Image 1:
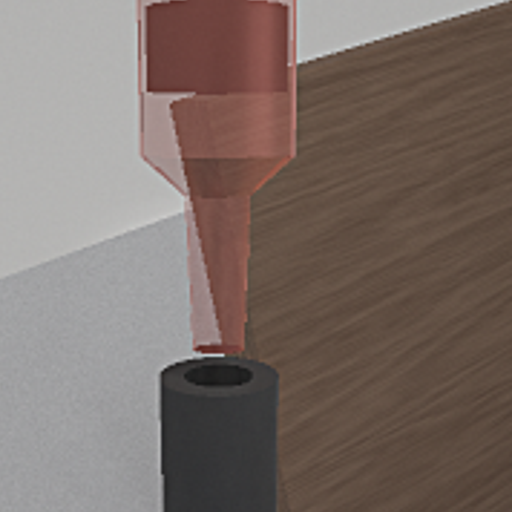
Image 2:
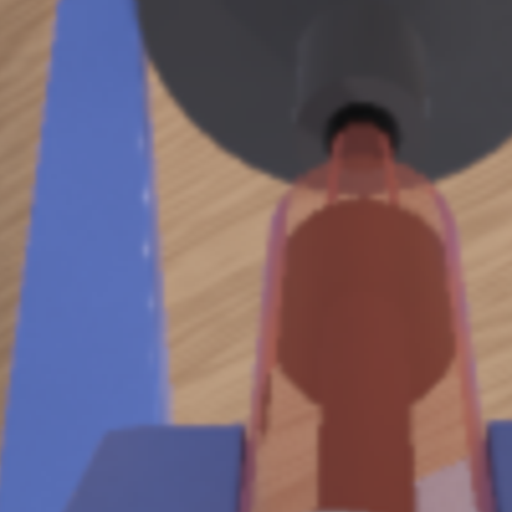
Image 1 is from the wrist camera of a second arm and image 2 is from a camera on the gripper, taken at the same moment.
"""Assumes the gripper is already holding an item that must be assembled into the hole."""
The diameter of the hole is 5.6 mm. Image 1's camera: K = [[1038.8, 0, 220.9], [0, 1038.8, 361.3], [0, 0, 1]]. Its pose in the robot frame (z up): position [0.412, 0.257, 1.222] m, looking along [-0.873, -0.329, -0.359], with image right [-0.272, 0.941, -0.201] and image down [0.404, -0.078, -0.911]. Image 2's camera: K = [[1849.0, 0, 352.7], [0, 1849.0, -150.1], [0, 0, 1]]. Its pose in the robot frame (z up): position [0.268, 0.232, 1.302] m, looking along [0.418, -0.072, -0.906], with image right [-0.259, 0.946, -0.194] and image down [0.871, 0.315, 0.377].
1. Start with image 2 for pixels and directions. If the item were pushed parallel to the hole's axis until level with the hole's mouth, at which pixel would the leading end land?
(361, 136)

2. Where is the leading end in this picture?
(361, 151)

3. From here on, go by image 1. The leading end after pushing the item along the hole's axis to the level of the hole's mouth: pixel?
(218, 375)

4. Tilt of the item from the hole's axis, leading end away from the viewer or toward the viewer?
Toward

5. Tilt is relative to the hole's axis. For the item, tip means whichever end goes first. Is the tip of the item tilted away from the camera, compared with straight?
No

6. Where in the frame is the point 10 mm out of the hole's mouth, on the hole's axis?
(217, 252)

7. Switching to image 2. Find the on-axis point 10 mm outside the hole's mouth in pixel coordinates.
(362, 210)

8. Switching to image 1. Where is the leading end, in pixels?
(218, 349)

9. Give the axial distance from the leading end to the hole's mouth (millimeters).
2.2 mm

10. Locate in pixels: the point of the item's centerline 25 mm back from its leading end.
(216, 18)

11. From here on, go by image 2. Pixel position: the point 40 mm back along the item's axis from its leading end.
(366, 472)

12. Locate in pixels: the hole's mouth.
(361, 137)

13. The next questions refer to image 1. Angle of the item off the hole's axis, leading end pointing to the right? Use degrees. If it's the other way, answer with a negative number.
-0.2

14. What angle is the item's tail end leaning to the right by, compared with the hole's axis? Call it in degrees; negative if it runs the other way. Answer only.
0.2

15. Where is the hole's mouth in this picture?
(218, 375)

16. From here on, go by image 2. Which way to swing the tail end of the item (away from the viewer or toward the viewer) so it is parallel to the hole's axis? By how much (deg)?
Away, 6.5°

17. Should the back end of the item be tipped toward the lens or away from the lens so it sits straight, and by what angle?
Away from the lens, 6.5°
